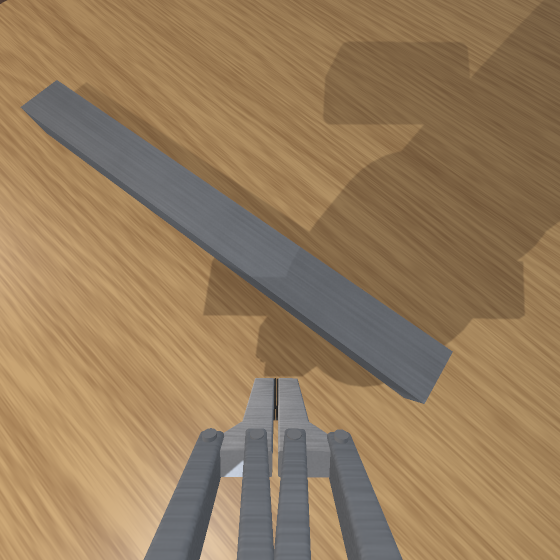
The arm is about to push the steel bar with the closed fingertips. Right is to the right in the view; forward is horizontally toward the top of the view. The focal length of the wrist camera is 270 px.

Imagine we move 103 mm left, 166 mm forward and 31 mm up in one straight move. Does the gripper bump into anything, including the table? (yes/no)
no
